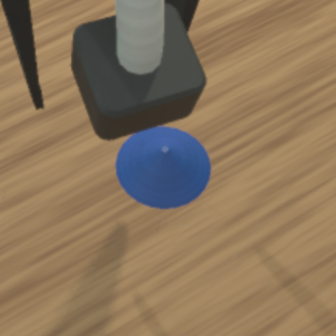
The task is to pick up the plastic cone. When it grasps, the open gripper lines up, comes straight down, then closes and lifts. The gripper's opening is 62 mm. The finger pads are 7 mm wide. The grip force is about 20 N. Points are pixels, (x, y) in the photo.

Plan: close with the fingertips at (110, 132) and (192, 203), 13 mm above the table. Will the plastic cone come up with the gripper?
No.
